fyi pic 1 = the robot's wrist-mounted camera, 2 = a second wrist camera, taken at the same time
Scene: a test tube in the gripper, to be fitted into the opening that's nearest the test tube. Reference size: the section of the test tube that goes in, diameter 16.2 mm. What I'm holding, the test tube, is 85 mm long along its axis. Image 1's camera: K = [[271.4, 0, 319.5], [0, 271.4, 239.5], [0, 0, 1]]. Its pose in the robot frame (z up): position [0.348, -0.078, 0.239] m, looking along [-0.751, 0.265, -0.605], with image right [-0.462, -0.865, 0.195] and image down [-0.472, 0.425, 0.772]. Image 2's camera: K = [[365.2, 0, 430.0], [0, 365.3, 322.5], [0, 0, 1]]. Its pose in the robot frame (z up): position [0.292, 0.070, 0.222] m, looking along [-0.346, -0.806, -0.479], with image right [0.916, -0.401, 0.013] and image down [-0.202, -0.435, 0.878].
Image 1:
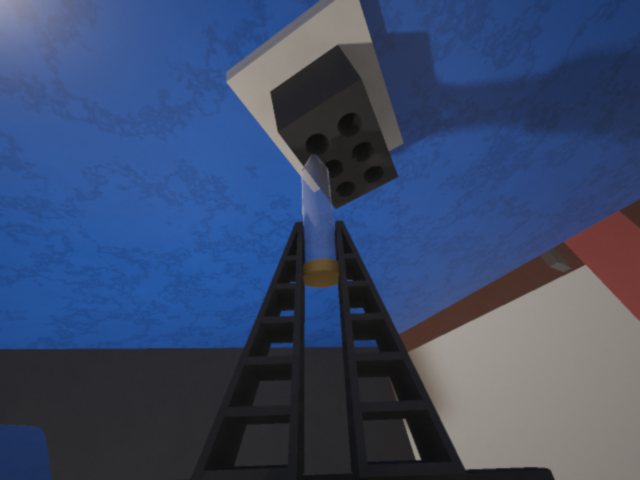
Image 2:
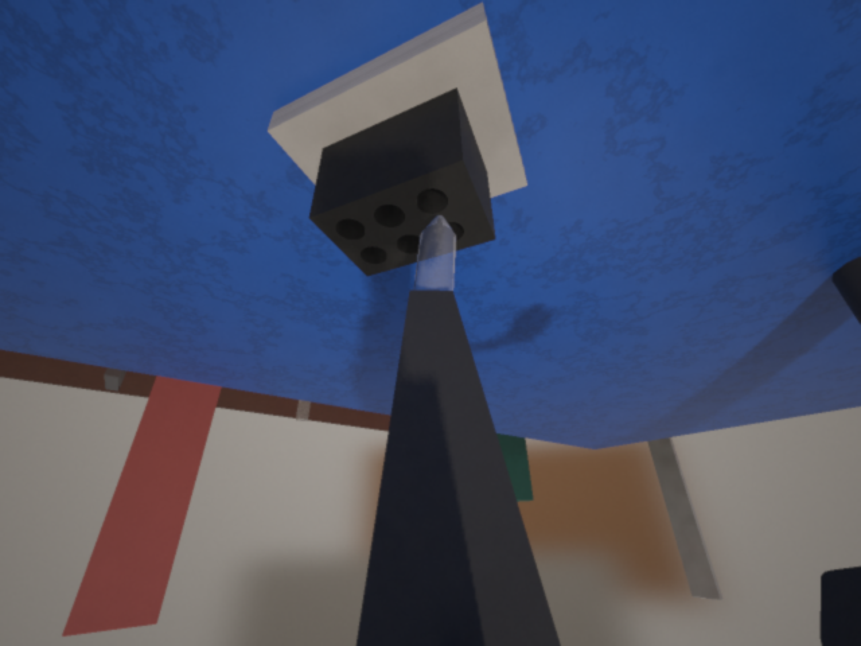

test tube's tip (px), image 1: (313, 156)
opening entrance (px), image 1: (317, 144)
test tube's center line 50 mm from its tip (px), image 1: (318, 219)
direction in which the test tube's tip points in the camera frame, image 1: [-0.06, -0.84, 0.54]
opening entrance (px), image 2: (431, 201)
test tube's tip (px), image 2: (439, 218)
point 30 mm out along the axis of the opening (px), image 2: (432, 247)
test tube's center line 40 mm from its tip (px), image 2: (434, 279)
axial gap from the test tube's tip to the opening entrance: 17.1 mm
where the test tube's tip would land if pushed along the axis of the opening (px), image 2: (439, 193)
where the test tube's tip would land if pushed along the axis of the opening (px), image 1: (309, 141)
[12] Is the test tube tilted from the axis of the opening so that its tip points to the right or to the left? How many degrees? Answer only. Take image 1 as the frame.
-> right, 8.9°
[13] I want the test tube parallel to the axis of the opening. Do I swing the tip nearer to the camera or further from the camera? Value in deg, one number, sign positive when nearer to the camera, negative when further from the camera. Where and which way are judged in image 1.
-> -3.3
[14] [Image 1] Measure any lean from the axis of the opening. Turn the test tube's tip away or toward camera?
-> away
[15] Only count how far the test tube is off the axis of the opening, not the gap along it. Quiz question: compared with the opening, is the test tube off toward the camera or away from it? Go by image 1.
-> Toward it
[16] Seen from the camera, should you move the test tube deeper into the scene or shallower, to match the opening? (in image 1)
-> Deeper
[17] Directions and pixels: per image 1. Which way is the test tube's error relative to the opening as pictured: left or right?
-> Left
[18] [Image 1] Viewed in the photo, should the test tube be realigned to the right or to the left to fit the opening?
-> Right
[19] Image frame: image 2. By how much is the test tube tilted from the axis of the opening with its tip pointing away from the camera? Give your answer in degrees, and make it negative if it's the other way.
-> +8.4
